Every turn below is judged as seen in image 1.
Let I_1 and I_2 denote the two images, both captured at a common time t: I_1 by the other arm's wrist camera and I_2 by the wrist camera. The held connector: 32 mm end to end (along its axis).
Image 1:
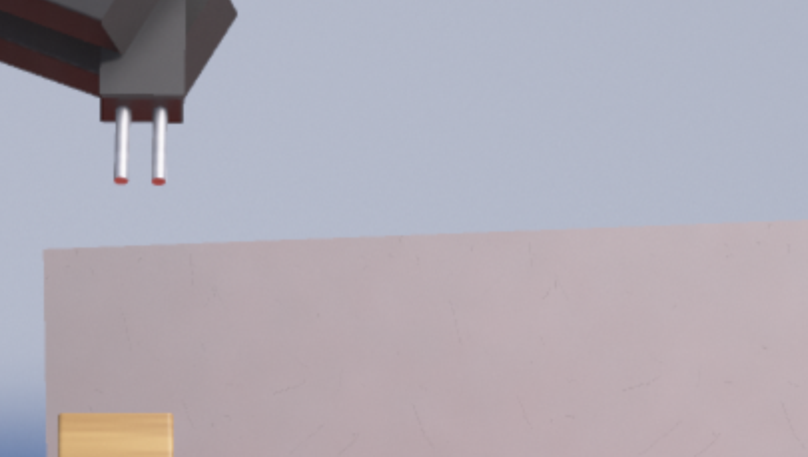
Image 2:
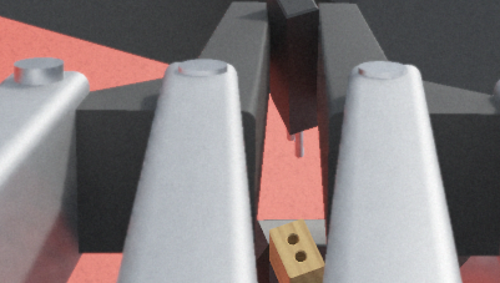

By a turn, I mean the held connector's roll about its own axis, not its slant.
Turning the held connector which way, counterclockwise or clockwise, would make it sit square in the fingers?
Counterclockwise
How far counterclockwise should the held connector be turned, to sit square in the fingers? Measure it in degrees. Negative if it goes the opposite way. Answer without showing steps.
+22
